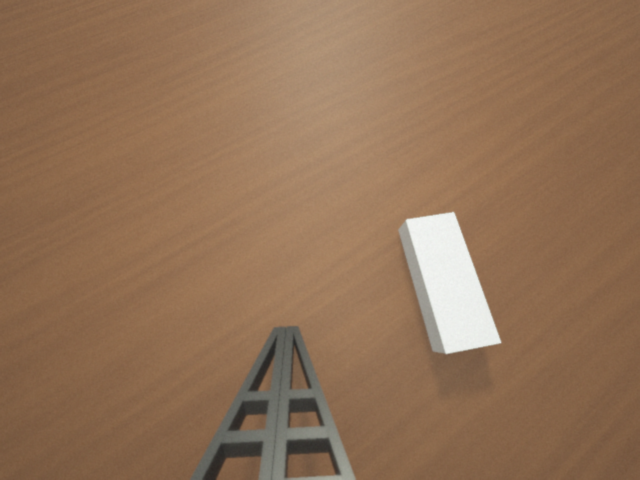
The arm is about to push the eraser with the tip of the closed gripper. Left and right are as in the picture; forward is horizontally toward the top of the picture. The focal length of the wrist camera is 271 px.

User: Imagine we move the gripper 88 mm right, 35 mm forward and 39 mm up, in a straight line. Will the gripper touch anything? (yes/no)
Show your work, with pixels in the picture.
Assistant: Path of the gripper's tip: (286, 332) to (594, 200)
Height above the table: 4 mm to 43 mm
Nothing is in the way.
Answer: no
